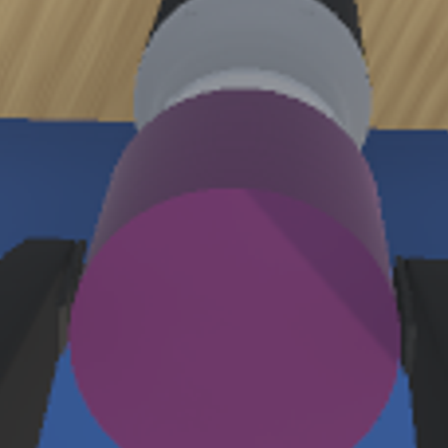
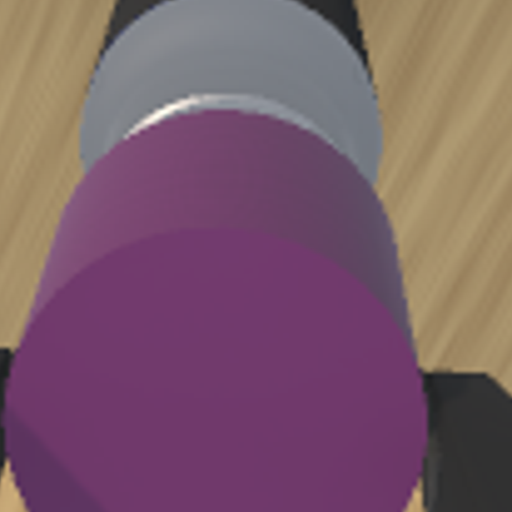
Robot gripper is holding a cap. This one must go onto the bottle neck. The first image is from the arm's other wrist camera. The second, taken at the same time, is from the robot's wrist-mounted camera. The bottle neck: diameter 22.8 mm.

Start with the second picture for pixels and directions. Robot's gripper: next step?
It's lined up and straight, so push it straight on.
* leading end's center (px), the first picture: [242, 219]
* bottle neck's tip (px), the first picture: [246, 173]
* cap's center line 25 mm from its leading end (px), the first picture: [235, 322]
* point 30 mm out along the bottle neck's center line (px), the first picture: [237, 280]
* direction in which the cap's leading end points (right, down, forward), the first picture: [0.04, -0.33, 0.94]
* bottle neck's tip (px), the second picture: [226, 227]
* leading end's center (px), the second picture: [224, 278]
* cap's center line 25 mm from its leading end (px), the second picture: [216, 402]
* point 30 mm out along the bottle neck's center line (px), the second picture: [220, 358]
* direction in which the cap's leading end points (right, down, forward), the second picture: [0.04, -0.33, 0.94]
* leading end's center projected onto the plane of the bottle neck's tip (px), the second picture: [226, 225]
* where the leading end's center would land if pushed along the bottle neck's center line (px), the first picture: [246, 175]
